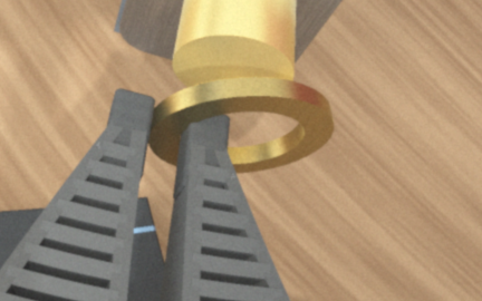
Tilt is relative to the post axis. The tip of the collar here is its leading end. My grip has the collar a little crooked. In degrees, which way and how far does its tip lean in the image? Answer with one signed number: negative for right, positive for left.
10°

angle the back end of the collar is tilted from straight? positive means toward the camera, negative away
-2°

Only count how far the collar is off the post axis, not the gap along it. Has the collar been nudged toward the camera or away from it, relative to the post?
Away from it

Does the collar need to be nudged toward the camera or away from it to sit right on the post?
Toward it

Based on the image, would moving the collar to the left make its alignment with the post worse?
No

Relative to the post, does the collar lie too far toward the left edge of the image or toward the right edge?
It lies too far toward the right edge.
